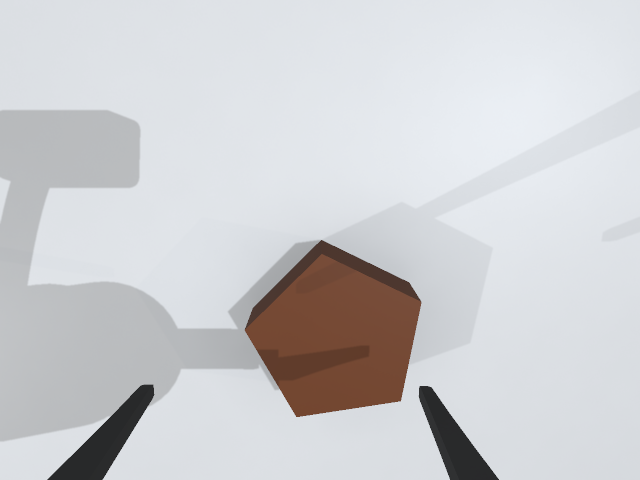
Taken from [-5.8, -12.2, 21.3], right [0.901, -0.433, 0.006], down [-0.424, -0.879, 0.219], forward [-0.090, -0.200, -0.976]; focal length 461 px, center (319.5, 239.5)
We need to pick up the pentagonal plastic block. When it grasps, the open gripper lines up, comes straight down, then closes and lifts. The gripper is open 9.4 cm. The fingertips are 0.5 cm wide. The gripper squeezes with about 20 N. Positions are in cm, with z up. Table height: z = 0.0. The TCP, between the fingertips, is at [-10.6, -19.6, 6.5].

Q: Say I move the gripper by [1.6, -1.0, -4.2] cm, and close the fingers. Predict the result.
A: It's held firmly, and lifts cleanly.
